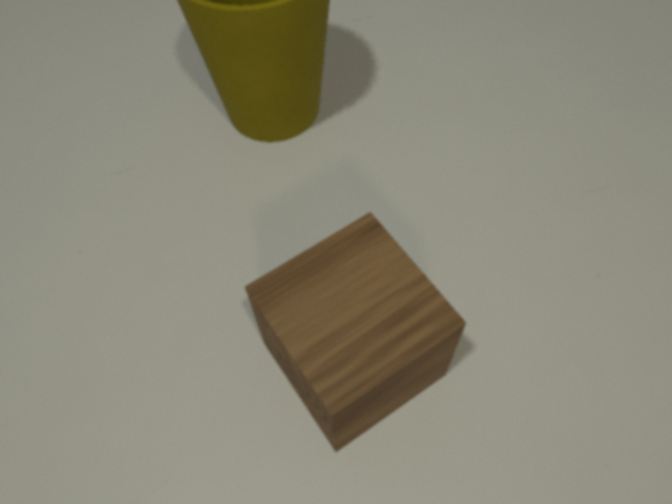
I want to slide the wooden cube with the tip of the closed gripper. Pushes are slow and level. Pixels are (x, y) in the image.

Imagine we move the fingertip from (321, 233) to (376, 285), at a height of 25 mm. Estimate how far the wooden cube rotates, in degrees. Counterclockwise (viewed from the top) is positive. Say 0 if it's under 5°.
-27
